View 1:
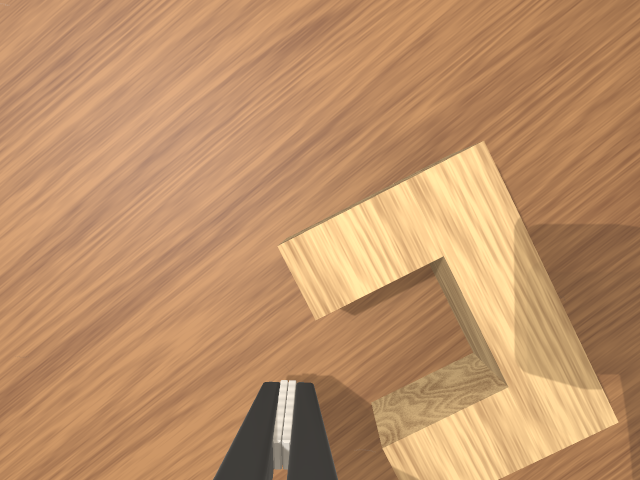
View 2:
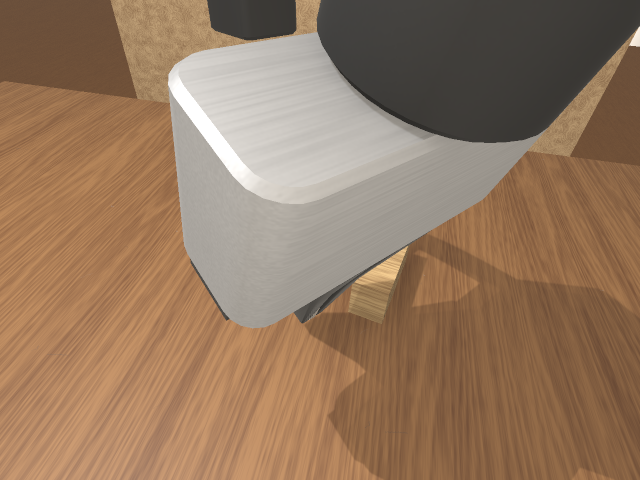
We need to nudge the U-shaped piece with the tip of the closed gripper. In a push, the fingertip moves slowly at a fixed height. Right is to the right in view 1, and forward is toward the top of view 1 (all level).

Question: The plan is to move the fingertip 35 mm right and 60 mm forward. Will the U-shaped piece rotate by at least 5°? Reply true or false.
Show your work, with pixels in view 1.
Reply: The push goes from (288, 392) to (404, 202).
In view 1, it goes mostly up.
The center of mass is at (450, 314).
The push's line passes left of the center of mass.
Pushing up, left of the center of mass, turns it clockwise.
Answer: true
